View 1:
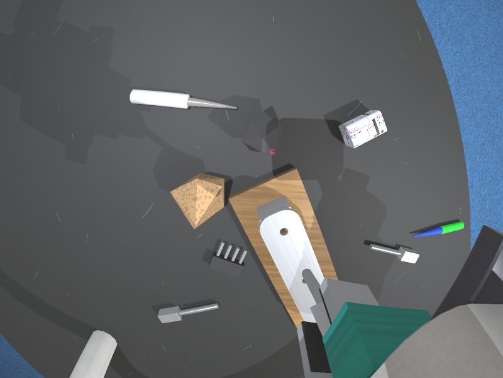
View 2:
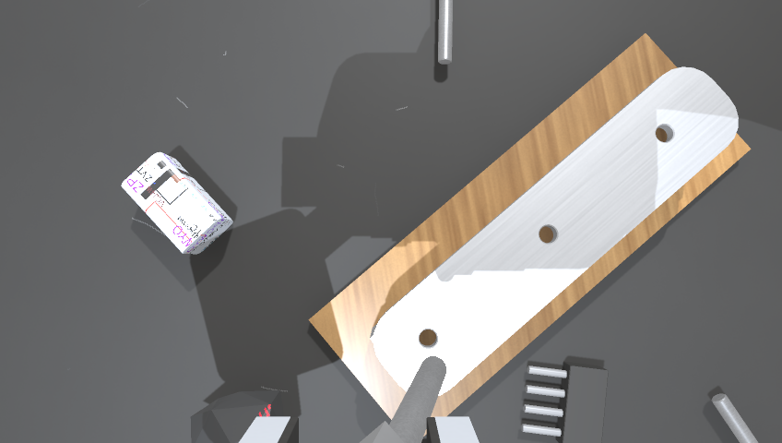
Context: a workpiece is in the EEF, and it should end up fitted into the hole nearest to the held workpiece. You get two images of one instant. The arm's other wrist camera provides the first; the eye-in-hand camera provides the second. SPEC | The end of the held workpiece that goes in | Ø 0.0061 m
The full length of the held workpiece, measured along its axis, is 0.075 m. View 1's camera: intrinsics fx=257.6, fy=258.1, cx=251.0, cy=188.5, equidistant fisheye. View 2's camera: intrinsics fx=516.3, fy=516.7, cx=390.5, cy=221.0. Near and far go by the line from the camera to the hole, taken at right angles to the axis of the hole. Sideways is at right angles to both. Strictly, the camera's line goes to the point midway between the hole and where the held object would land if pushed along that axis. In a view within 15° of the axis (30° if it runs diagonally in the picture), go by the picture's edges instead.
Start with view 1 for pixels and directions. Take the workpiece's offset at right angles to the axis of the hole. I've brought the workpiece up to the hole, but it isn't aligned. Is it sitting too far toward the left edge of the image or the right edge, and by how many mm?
The right edge, 4 mm

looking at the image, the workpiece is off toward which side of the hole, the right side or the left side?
the right side

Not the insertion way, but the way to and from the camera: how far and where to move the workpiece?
1 mm farther from the camera

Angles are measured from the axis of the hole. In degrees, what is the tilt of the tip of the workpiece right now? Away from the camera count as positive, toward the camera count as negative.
+15°
